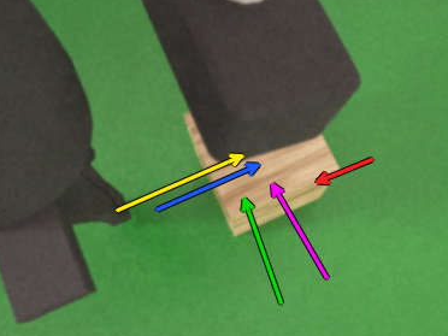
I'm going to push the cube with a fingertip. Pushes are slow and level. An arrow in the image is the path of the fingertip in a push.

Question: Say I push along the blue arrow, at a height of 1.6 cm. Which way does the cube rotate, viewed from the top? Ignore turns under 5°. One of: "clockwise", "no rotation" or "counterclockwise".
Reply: no rotation
